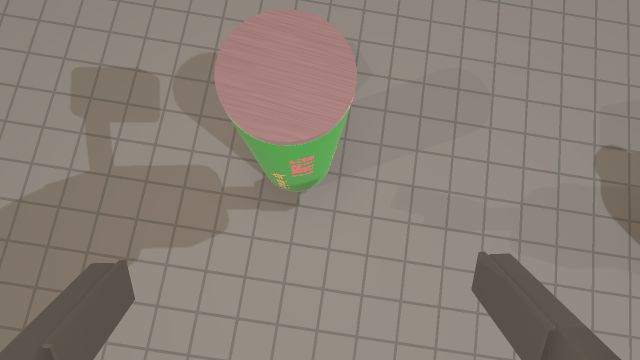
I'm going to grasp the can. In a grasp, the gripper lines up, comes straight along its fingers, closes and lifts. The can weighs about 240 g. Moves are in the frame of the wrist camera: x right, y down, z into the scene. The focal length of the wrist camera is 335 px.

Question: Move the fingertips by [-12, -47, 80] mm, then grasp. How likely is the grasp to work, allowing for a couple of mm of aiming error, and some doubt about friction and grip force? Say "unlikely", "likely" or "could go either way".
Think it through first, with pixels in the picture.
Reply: Open fingertips: [191, 150] and [388, 148]
Their height above the table: 69 mm
Way in: clear.
The fingers overlap it by 42 mm from their tips.
Width at the pads: 50 mm
Once gripped, the pads press on it about 15° from head-on.
Weight: about 240 g
Center of mass: [293, 130]
The pads can hold that.
Answer: likely
